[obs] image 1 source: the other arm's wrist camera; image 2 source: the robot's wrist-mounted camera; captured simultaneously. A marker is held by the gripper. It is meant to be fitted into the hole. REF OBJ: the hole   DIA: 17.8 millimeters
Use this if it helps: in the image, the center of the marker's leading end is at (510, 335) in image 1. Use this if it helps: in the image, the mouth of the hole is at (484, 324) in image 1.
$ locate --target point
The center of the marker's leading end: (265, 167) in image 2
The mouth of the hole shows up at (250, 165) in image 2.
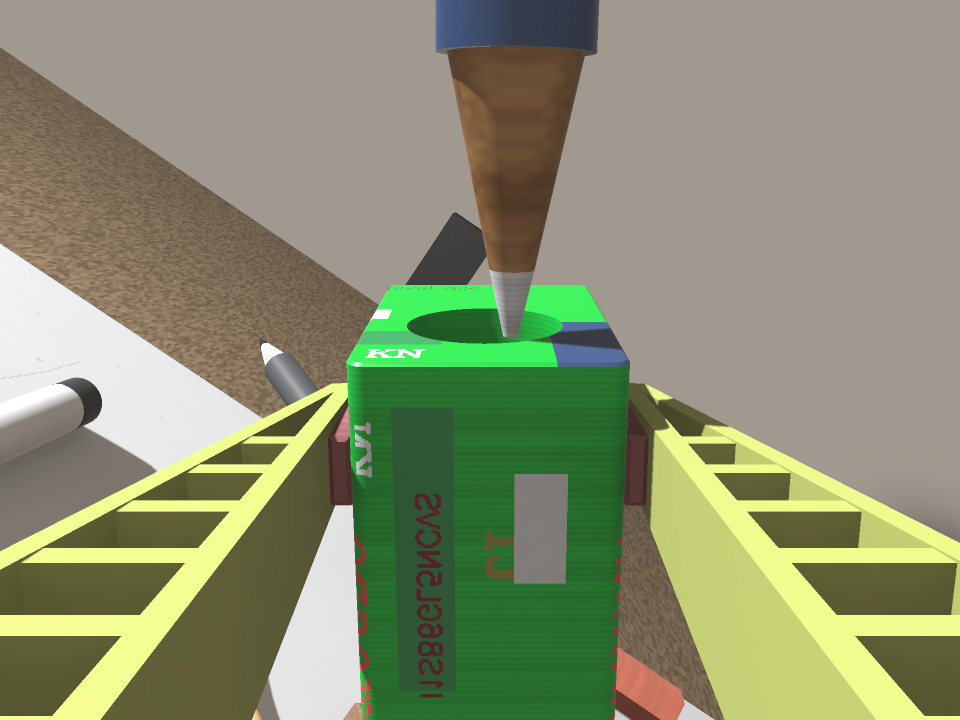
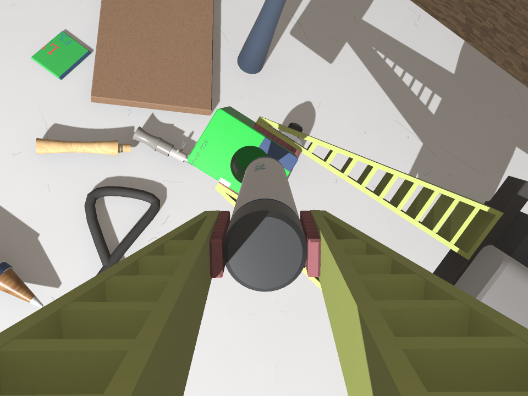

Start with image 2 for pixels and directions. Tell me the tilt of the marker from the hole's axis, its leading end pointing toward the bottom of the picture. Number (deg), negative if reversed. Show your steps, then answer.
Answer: Leading end at (265, 167)
50 mm back along its center line: (265, 185)
If it were straight, that would be at (265, 188)
The difference has a component of 2.3 px toward the top of the picture
At about 2.86 px/mm, that's 2.3 / 2.86 = 0.8 mm
Its back end leans asin(0.8 / 50) = 1° that way, so its leading end points toward the bottom of the picture
=> +1
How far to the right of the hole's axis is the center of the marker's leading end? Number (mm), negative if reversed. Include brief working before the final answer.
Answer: Leading end at (265, 167), hole at (250, 165)
Gap along the axis ≈ 0.2 mm
Pushed straight in, it lands at (265, 167)
Its miss has a component of 14.9 px right
Scale that way ≈ 2.25 px/mm
Offset = 14.9 / 2.25 = 6.6 mm
=> +6.6
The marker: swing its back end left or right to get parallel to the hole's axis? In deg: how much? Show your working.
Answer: Leading end at (265, 167)
50 mm back along its center line: (265, 185)
If it were straight, that would be at (265, 188)
The difference has a component of 0.1 px left
At about 2.9 px/mm, that's 0.1 / 2.9 = 0.0 mm
Its back end leans asin(0.0 / 50) = 0° that way
=> 0°
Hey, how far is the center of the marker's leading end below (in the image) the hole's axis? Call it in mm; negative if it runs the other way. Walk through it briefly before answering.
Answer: Leading end at (265, 167), hole at (250, 165)
Gap along the axis ≈ 0.2 mm
Pushed straight in, it lands at (265, 167)
Its miss has a component of 1.9 px toward the bottom of the picture
Scale that way ≈ 2.23 px/mm
Offset = 1.9 / 2.23 = 0.9 mm
=> +0.9
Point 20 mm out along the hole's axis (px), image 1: (484, 145)
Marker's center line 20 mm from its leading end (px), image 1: (514, 145)
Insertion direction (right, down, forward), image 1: [0.00, 0.96, 0.26]
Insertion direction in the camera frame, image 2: [-0.01, -0.20, 0.98]
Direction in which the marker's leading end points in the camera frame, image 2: [-0.01, -0.18, 0.98]
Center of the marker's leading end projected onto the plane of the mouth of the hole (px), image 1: (510, 337)
